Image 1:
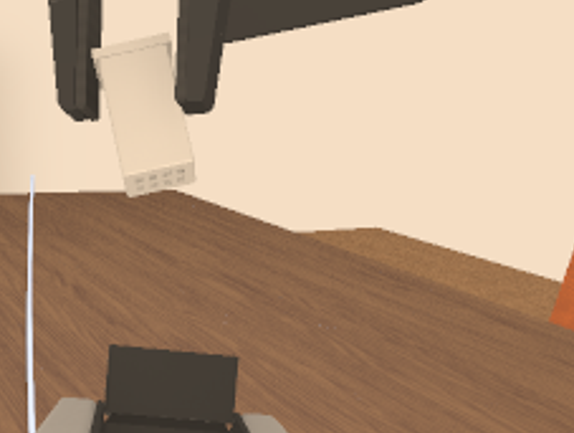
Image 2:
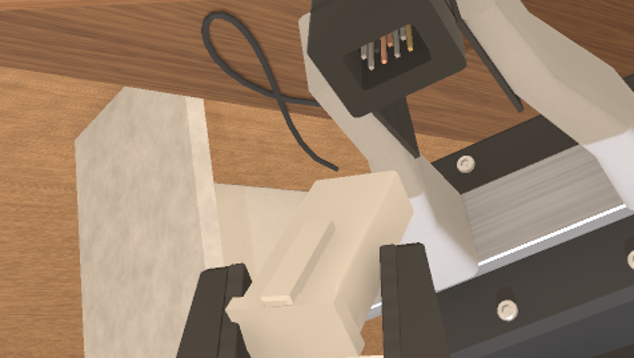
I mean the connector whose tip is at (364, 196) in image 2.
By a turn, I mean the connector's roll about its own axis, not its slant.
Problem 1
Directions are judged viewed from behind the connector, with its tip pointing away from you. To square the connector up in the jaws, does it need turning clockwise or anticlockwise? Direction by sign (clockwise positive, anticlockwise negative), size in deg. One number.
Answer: 12
